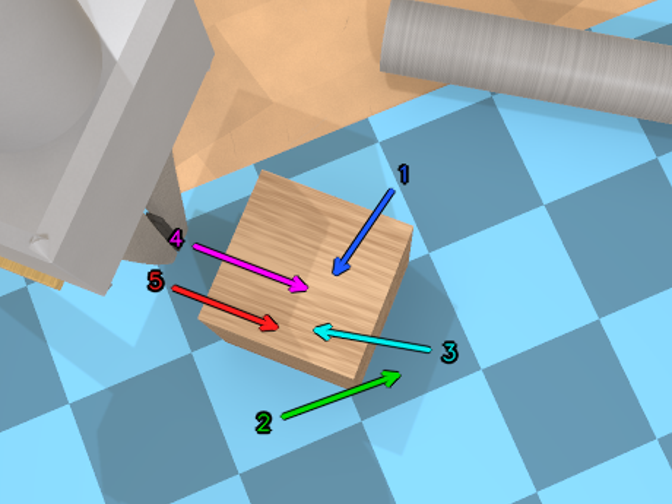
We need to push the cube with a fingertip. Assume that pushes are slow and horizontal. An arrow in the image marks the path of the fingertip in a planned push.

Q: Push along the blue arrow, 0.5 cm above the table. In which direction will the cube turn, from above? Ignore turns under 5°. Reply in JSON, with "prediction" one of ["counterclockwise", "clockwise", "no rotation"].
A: {"prediction": "no rotation"}
